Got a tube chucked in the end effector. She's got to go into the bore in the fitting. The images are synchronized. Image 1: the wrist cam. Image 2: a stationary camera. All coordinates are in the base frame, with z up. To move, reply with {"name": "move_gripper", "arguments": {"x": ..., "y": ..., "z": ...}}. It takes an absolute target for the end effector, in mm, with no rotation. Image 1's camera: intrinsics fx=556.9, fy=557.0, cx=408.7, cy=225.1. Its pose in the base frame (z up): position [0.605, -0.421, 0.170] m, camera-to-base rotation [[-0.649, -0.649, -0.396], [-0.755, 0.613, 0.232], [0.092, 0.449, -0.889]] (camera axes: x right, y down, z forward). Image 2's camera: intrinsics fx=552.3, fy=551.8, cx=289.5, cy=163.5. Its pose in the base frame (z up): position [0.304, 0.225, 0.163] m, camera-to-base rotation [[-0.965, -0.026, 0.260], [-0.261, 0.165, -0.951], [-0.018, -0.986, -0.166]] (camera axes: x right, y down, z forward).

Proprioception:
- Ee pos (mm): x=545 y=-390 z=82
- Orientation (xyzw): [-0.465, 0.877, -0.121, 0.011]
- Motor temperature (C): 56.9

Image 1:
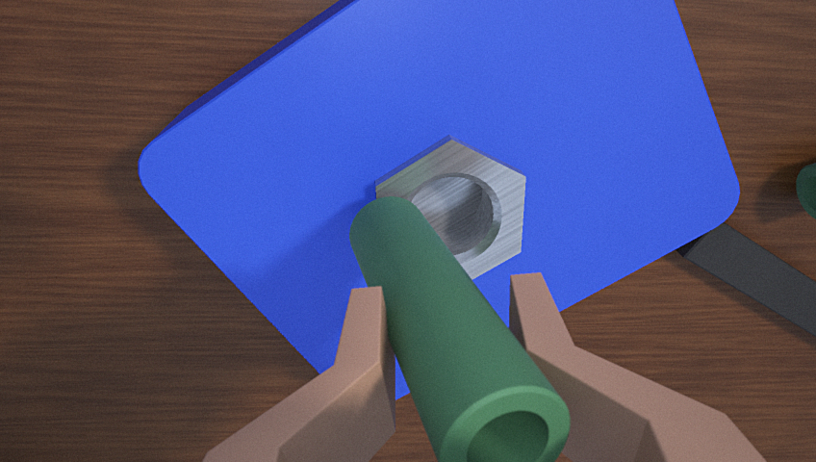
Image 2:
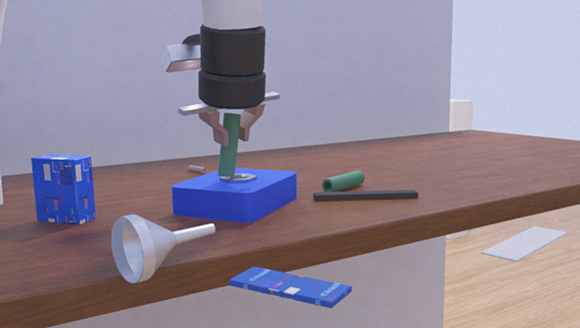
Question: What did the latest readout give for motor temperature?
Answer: 56.9 C

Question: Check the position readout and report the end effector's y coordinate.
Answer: -390

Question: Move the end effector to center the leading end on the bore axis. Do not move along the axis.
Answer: {"name": "move_gripper", "arguments": {"x": 535, "y": -404, "z": 82}}

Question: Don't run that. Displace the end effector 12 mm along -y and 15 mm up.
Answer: {"name": "move_gripper", "arguments": {"x": 545, "y": -402, "z": 97}}
